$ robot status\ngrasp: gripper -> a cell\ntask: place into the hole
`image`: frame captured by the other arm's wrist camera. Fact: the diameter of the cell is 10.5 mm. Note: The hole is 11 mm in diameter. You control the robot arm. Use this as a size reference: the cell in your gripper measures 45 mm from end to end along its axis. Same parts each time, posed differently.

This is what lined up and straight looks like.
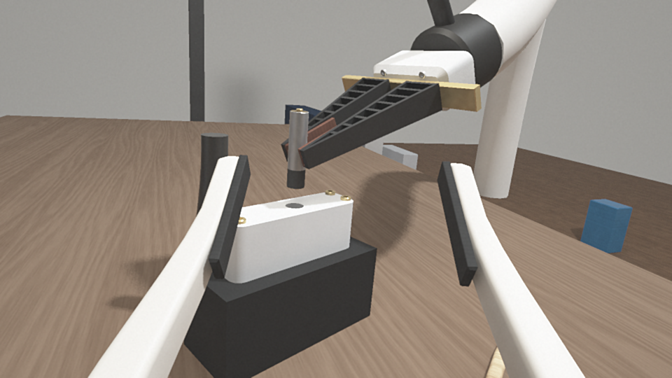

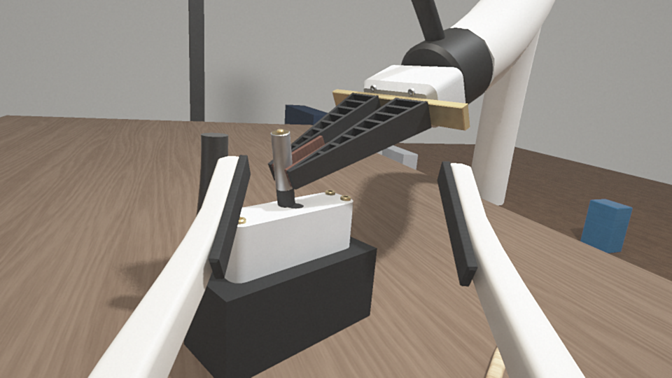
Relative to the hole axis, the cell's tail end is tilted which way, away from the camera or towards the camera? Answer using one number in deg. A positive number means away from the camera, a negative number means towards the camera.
-9
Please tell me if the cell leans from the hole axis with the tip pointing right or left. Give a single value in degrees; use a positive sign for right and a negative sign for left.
7
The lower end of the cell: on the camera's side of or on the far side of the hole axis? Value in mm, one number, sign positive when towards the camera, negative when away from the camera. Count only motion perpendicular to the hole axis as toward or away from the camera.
1
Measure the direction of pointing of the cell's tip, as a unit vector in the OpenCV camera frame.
[0.02, 0.91, 0.41]

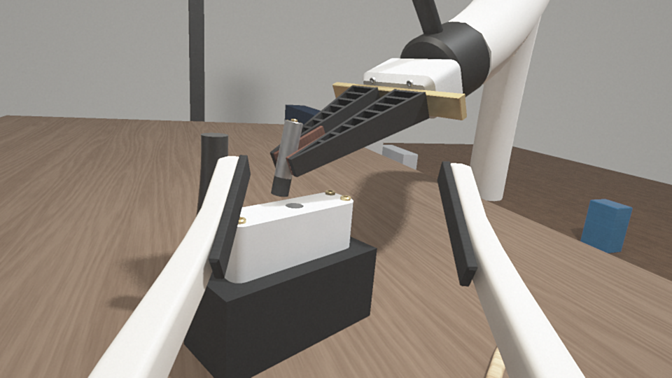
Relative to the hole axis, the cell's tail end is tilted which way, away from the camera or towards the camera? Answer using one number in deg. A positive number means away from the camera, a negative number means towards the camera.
6
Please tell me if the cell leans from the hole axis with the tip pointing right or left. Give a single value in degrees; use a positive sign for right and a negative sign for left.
-9
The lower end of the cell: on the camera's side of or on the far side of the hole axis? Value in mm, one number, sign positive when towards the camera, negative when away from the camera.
-2
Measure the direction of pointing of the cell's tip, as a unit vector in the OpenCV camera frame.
[-0.21, 0.97, 0.14]
